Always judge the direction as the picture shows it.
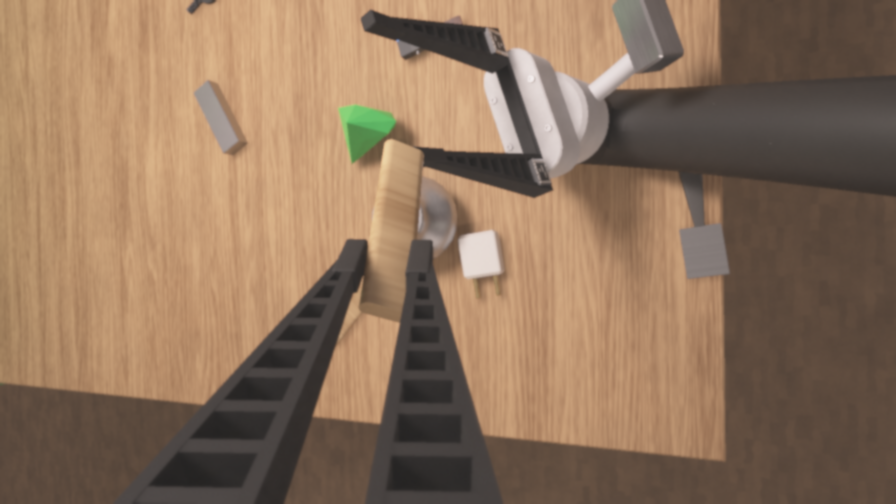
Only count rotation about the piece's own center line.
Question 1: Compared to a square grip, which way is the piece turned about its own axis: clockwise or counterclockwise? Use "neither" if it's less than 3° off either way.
Clockwise
